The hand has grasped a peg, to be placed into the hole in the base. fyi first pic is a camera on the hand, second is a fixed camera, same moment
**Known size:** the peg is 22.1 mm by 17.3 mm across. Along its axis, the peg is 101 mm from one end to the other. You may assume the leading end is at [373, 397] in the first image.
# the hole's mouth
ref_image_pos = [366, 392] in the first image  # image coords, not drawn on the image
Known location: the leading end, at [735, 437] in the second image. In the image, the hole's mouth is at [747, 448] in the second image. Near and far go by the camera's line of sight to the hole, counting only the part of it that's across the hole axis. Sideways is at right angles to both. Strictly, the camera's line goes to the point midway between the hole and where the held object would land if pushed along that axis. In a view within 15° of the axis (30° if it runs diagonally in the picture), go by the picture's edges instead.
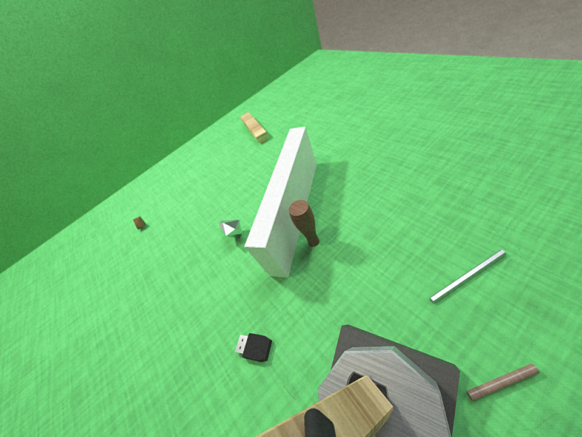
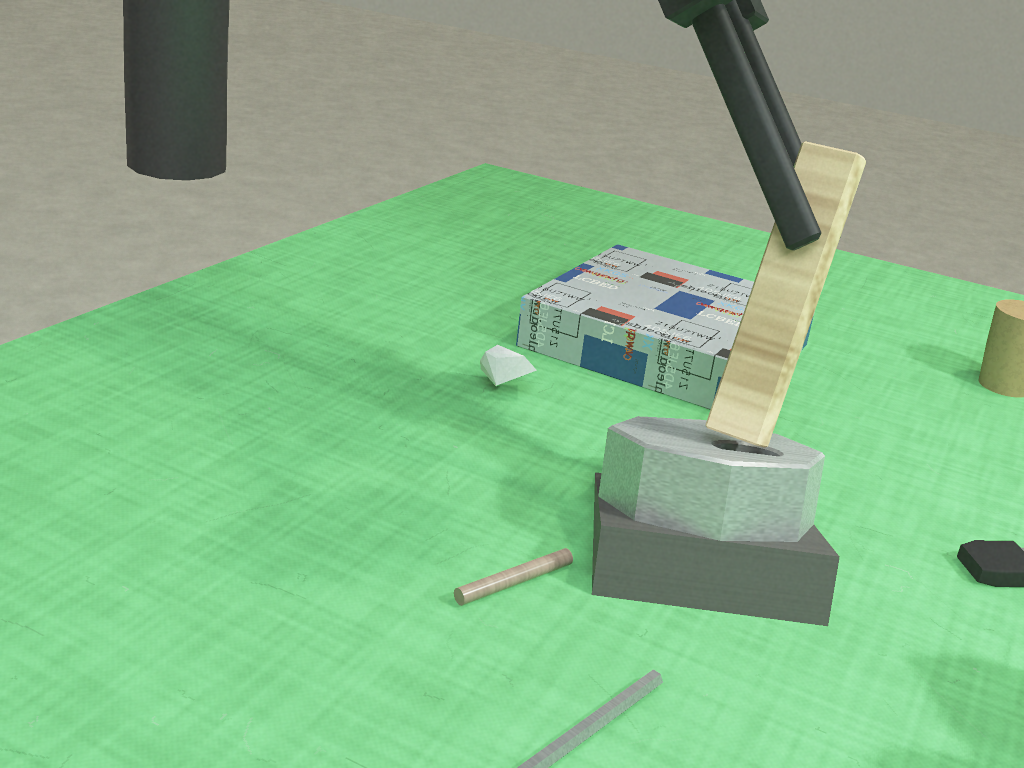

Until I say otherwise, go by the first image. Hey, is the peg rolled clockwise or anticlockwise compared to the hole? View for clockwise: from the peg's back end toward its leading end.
Clockwise

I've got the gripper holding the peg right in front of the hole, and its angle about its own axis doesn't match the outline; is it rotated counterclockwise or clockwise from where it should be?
It's rotated 27° clockwise from where it should be.

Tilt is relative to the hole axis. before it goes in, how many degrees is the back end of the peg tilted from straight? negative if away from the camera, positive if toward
-8°

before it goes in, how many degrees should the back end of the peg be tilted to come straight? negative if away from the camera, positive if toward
+8°

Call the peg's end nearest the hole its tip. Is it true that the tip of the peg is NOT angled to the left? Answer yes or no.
yes

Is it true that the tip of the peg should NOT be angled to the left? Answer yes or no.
no
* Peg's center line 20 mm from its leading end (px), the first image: [360, 408]
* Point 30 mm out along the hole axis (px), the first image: [357, 408]
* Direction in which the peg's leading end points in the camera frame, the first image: [0.58, 0.29, 0.76]
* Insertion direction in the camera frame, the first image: [0.40, 0.35, 0.85]
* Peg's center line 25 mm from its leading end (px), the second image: [759, 367]
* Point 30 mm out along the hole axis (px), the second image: [760, 361]
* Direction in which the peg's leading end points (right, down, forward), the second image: [-0.31, 0.95, 0.07]
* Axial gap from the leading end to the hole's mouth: 3.2 mm
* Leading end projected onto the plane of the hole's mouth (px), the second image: [734, 446]
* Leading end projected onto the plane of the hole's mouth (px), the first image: [374, 396]

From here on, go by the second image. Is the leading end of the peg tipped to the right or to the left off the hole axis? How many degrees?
10° left

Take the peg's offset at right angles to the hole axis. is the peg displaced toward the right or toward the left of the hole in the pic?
toward the left
